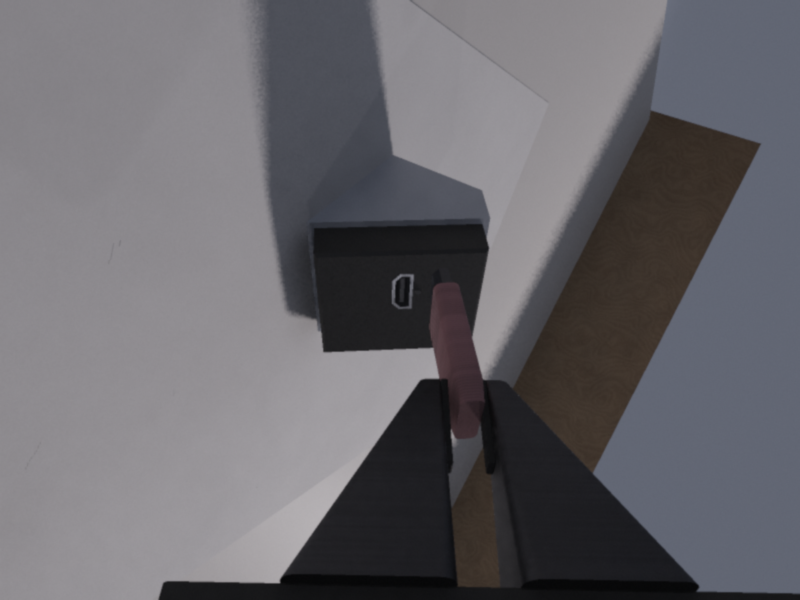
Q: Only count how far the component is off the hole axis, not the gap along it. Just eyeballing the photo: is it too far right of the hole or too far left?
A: It's too far right.
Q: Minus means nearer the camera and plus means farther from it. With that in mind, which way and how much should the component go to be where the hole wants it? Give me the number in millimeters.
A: +16.2 mm
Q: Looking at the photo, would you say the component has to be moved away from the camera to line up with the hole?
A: Yes
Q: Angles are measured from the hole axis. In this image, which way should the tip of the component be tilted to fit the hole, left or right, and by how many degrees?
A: Right, 2 degrees
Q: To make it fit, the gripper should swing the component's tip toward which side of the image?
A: Right
